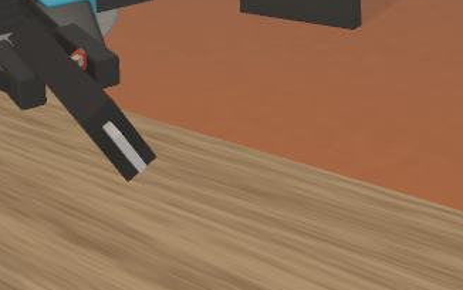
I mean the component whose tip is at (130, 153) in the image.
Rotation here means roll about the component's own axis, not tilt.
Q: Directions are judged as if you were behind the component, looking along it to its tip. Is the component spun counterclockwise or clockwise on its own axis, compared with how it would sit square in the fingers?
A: Clockwise
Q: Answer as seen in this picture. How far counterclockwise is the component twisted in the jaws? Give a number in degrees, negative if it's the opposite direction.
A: 30
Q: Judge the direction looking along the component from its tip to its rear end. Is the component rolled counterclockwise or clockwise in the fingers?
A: Counterclockwise
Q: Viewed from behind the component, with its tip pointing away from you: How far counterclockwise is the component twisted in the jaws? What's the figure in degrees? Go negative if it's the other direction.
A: -30
